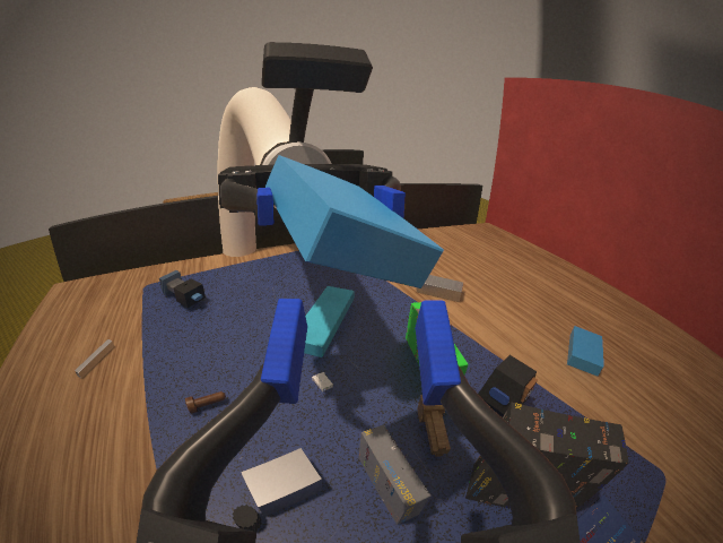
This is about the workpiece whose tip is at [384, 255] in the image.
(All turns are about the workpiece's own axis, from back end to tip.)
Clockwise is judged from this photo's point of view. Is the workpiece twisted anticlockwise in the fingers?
No
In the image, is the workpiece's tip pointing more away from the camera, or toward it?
Toward
